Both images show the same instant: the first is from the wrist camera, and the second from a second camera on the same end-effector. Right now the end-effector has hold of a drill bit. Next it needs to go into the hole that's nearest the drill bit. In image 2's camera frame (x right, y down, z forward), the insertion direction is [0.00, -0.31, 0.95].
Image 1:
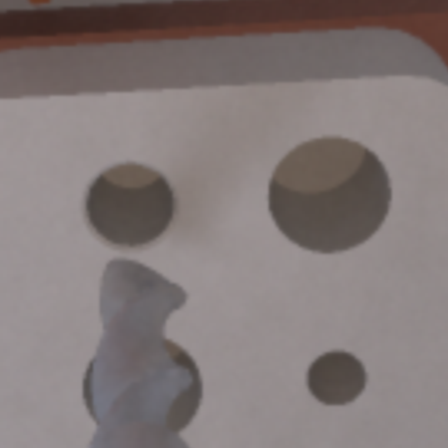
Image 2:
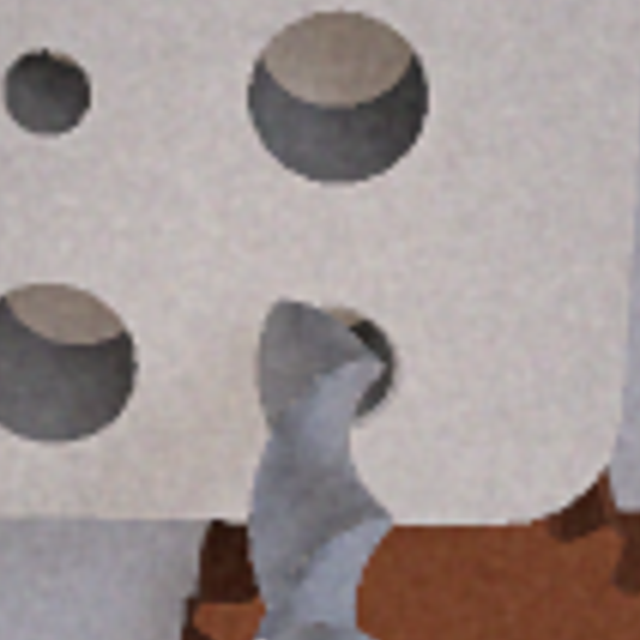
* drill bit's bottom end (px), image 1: (143, 285)
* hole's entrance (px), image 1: (130, 206)
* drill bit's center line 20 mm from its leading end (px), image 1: (142, 339)
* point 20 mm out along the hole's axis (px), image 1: (129, 259)
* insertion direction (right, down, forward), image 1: [0.00, -0.23, 0.97]
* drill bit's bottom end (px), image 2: (320, 339)
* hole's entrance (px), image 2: (332, 369)
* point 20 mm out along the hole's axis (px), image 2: (333, 457)
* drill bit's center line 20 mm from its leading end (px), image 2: (320, 441)
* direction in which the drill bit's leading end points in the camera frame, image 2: [0.00, -0.36, 0.93]
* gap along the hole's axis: 10.4 mm
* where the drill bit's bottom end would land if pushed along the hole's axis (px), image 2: (319, 298)
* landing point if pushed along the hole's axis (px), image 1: (143, 256)

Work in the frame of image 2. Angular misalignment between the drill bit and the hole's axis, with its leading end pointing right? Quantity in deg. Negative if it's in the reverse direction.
0

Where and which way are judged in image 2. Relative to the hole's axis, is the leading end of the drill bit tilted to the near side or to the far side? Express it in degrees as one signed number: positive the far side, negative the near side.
-3

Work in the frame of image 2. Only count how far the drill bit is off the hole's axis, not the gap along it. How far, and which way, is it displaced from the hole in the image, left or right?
1.1 mm left

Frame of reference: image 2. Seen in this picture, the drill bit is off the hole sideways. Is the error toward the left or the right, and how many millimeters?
Toward the left, 1.1 mm

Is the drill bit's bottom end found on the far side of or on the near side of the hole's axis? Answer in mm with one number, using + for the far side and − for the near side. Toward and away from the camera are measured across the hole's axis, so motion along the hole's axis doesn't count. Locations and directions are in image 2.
-7.3

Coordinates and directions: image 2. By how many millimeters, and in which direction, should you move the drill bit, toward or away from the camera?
7.3 mm away from the camera

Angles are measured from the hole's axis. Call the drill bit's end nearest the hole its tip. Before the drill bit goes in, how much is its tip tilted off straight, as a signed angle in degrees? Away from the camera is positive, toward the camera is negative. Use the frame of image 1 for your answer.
+3°
